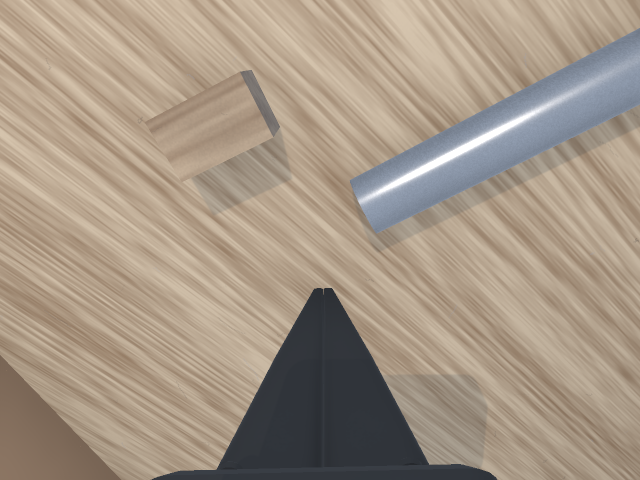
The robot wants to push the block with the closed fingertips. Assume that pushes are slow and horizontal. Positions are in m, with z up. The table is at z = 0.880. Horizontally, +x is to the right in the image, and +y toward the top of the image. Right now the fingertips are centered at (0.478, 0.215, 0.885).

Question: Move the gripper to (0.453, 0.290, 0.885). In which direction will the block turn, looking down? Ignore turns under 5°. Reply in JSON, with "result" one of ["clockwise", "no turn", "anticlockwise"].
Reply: {"result": "anticlockwise"}

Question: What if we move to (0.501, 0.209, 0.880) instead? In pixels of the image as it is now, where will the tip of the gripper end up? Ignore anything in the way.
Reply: (378, 307)

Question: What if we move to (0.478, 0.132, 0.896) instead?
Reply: (323, 467)

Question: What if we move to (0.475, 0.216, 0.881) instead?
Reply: (315, 293)
